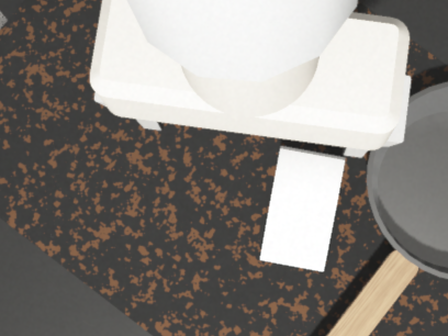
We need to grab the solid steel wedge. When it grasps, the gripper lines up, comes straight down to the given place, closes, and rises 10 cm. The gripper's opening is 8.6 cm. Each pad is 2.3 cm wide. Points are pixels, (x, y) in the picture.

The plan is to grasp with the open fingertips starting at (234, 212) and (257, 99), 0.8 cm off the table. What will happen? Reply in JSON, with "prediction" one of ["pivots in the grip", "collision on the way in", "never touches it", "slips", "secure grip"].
{"prediction": "never touches it"}
